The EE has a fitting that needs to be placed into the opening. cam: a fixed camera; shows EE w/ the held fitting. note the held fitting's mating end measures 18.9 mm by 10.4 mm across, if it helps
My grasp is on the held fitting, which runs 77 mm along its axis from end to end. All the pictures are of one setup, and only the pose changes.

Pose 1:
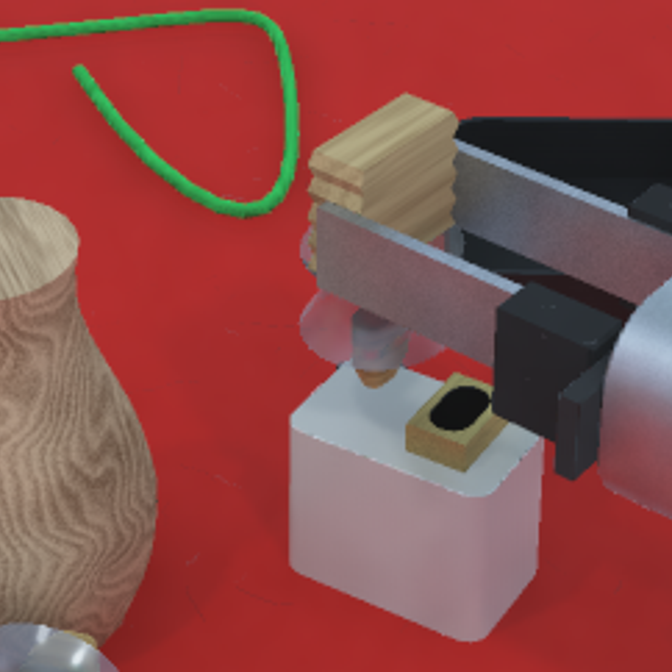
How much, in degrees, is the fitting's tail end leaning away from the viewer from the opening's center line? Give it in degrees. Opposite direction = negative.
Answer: 0.0
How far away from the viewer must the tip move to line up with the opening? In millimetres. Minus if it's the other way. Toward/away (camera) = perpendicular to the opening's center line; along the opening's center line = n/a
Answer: -10
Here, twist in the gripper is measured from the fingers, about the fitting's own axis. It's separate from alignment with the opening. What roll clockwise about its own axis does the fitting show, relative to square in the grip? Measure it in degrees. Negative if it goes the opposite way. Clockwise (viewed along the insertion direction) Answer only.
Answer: 0.0
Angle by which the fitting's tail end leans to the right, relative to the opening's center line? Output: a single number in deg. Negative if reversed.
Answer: 0.0
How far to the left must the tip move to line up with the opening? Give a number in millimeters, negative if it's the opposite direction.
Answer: -22
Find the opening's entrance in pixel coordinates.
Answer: (460, 408)

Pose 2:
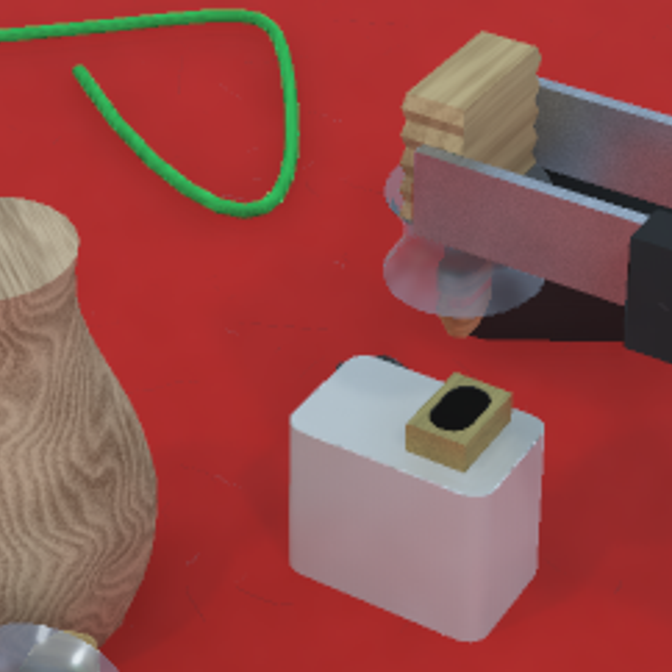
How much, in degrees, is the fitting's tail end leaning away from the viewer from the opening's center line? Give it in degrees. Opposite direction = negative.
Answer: 0.0
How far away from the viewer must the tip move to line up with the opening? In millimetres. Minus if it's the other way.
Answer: 0
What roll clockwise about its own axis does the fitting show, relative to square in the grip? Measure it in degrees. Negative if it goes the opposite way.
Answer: 0.0
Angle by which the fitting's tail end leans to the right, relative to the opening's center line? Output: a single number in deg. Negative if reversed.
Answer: 0.0
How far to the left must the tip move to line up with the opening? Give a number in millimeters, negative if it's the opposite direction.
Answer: 0
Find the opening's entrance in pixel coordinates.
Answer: (460, 408)

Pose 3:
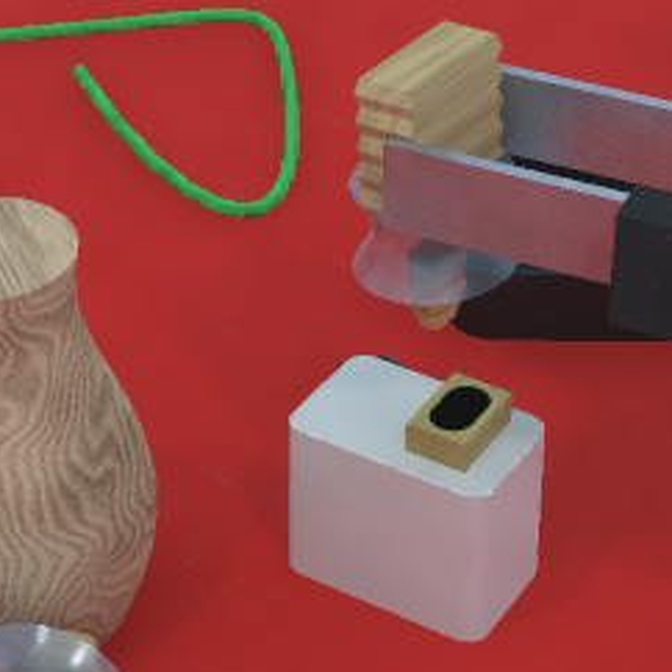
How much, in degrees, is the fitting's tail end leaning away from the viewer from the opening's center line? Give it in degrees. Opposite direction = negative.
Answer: 2.2
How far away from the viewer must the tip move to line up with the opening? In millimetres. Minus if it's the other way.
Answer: -1
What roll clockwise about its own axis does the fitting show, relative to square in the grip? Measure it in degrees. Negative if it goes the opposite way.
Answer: 10.9
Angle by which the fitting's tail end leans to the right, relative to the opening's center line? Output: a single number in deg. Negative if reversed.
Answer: -3.4
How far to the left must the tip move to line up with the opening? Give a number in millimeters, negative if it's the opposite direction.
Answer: -7
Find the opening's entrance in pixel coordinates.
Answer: (460, 408)

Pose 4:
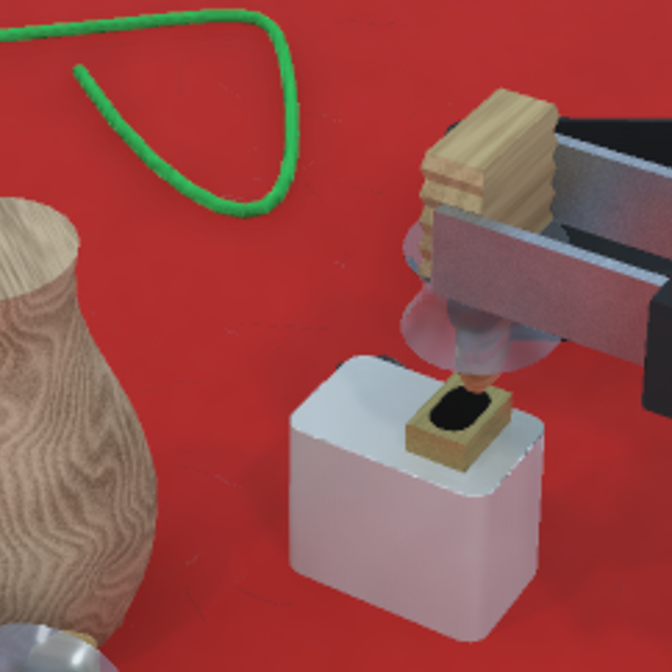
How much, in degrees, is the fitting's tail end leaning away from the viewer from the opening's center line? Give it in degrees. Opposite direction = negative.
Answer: 0.0
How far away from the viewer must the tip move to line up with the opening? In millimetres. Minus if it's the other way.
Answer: 3
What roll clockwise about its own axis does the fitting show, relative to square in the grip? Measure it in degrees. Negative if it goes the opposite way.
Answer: 0.0
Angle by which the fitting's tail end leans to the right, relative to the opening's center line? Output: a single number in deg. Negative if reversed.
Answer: 0.0
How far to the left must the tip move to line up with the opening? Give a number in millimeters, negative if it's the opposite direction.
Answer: 5
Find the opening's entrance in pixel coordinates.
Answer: (460, 408)

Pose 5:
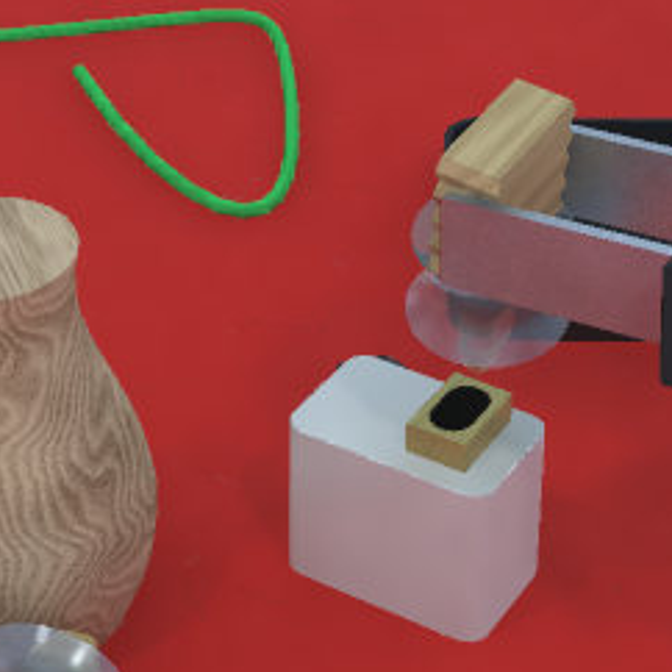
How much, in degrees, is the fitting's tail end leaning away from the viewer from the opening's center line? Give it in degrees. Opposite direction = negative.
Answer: -7.5
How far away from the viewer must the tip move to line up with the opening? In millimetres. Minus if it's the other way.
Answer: 4
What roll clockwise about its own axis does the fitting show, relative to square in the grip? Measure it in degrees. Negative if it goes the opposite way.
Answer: -0.8
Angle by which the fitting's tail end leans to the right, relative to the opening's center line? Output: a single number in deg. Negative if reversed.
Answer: 2.9
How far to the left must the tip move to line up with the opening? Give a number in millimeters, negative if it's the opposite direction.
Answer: 5
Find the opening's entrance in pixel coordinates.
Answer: (460, 408)

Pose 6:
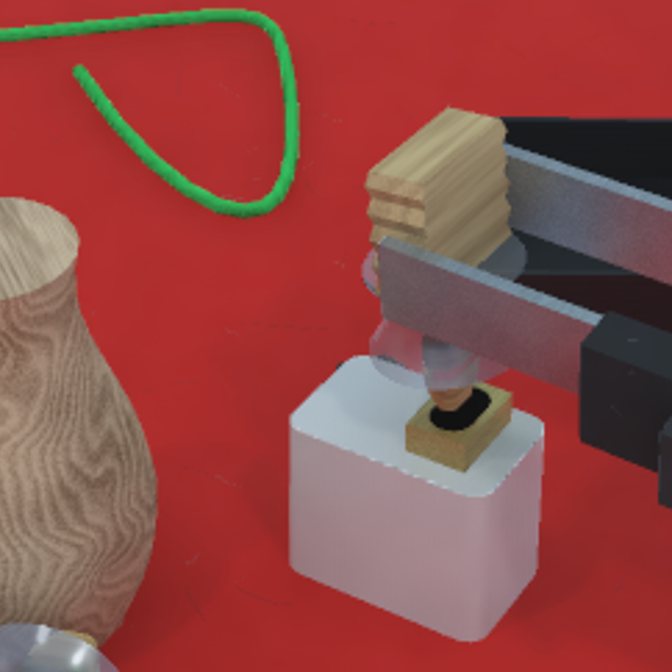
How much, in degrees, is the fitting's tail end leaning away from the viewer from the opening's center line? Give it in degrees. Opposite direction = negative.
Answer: 2.5
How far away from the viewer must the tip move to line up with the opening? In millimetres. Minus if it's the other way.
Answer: -1
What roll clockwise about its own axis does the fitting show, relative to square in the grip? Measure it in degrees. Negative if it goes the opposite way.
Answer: -0.7
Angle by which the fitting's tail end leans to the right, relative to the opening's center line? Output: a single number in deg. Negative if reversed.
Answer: -5.3
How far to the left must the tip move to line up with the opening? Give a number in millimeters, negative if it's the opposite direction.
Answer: -2
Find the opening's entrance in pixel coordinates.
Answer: (460, 408)

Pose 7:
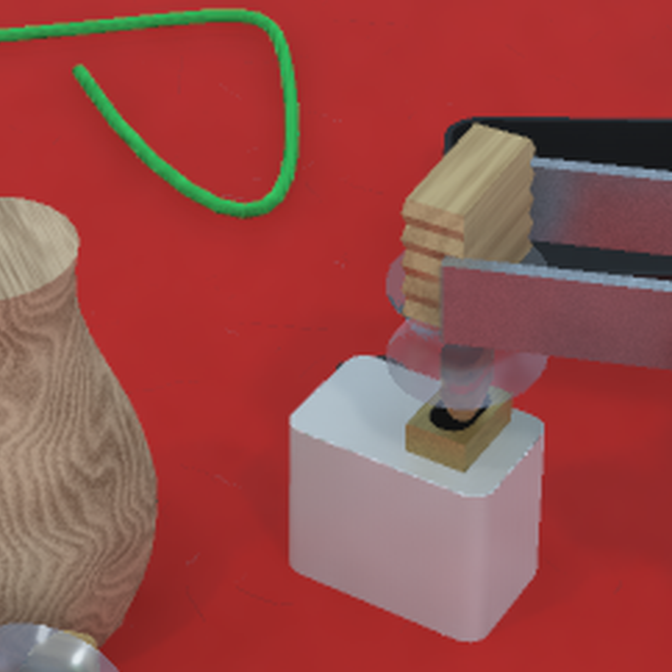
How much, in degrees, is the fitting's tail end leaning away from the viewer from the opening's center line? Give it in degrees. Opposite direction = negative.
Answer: -3.2
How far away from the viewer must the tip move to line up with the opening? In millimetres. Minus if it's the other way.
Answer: 0
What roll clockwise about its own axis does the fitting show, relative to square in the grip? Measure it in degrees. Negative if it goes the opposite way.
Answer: 16.9
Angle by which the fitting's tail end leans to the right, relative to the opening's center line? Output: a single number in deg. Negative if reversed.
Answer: -1.3
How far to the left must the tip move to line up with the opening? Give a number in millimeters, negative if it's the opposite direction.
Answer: 2
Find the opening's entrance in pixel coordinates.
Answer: (460, 408)

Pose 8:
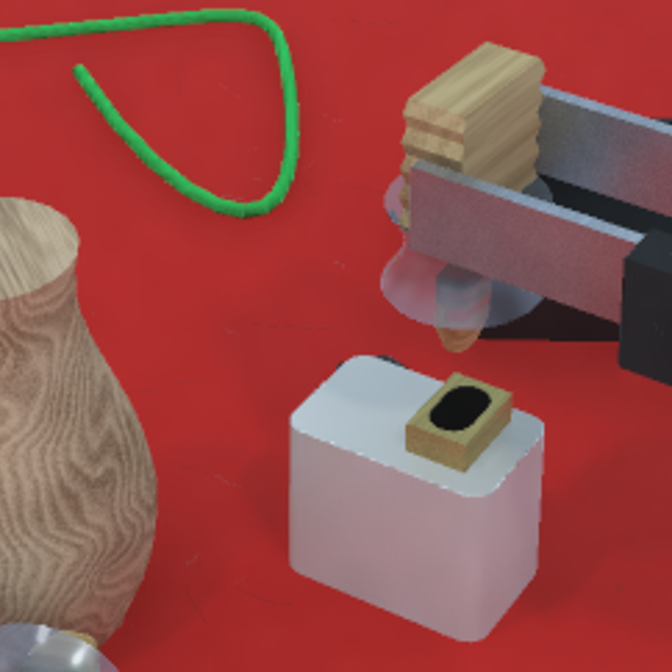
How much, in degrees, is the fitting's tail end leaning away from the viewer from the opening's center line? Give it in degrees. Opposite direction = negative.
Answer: 1.8
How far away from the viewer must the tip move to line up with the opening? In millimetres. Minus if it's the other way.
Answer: 6
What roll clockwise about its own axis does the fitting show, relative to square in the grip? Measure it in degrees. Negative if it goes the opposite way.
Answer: -0.1
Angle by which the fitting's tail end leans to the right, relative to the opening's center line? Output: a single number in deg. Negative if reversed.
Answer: 1.0
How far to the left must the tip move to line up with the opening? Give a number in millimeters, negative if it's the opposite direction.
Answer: -1
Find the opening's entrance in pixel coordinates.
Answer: (460, 408)
